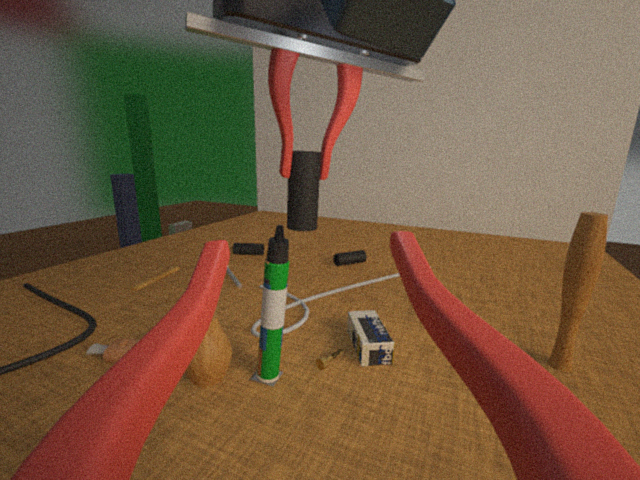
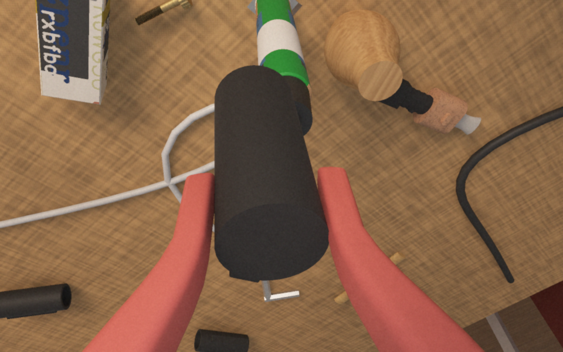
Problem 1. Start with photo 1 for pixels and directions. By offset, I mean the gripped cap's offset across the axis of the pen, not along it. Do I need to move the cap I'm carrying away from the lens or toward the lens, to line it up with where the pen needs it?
I need to move it away from the lens.
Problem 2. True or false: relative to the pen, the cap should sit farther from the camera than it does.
True
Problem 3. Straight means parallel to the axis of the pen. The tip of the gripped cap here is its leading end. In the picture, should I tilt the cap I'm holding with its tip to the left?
Yes
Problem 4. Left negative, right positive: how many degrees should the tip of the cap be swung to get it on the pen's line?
-4°
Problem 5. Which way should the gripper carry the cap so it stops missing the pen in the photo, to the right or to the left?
It should carry it to the left.
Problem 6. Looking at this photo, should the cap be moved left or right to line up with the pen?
It should be moved left.
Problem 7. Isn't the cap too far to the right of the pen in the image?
Yes
